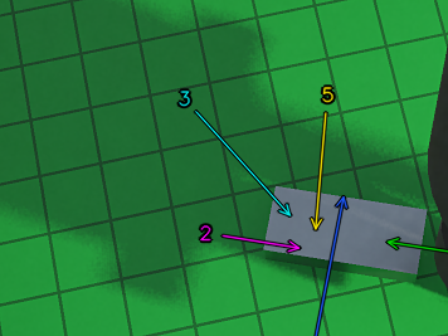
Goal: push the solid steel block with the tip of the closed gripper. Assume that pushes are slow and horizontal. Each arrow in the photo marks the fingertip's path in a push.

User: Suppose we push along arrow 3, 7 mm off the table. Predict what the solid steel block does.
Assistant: It slides, and turns counterclockwise by about 10° (seen from above).
